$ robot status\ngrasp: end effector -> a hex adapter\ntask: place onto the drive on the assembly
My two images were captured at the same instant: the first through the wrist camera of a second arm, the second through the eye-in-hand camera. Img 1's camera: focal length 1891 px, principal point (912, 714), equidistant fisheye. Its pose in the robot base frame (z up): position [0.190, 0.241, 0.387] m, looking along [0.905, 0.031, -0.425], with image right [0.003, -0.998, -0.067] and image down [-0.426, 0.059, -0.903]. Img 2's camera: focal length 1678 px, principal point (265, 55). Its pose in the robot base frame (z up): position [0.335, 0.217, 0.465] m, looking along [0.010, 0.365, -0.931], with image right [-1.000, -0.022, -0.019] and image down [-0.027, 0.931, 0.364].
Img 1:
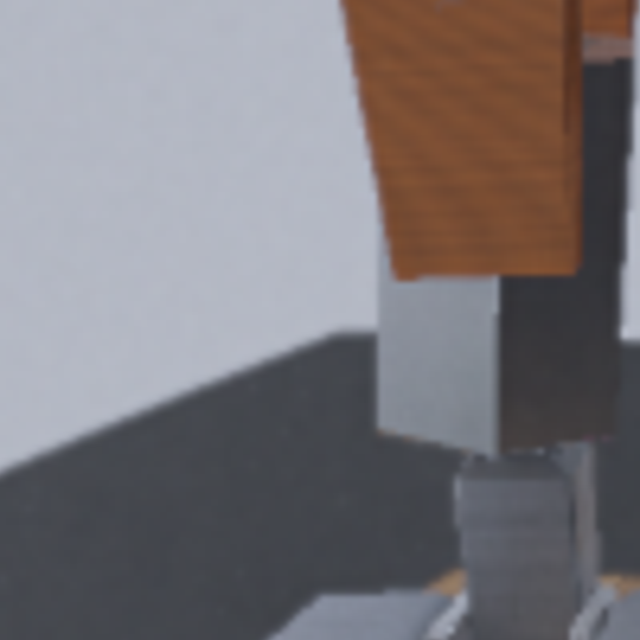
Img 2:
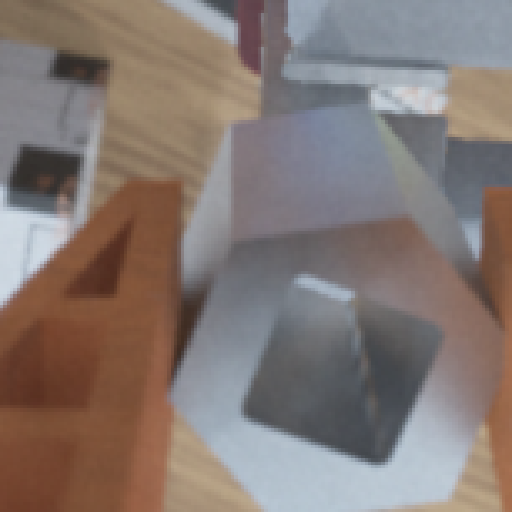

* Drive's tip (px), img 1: (521, 439)
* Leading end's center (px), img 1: (499, 412)
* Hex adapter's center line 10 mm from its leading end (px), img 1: (502, 290)
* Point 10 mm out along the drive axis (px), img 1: (512, 316)
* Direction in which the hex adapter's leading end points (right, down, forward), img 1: [-0.10, 0.88, 0.46]
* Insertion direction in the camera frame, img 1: [0.01, 0.90, 0.43]
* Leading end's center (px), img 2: (316, 225)
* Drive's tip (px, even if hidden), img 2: (316, 194)
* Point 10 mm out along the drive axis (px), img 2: (318, 247)
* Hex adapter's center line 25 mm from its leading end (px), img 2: (337, 346)
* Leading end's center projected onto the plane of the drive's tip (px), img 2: (315, 213)
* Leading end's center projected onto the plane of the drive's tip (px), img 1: (501, 439)

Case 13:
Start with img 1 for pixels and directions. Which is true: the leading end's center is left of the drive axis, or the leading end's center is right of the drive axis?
Left

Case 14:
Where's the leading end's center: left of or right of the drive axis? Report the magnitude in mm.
Left, 1.6 mm

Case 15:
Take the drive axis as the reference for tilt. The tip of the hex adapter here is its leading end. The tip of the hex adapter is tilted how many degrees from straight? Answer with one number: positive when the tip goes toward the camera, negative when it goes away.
-3°

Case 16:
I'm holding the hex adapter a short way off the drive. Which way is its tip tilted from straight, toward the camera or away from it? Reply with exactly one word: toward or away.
away

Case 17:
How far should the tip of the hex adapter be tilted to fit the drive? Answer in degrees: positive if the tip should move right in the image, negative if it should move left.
+6°

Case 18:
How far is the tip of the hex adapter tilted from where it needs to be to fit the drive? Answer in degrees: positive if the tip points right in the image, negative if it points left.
-6°

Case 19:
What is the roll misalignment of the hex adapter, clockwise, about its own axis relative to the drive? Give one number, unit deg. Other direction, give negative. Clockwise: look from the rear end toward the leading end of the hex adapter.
+20

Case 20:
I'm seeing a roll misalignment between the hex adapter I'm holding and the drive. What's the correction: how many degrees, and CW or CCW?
20° CCW

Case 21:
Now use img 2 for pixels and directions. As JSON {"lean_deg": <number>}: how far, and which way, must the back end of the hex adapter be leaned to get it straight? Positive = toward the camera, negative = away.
{"lean_deg": -6}
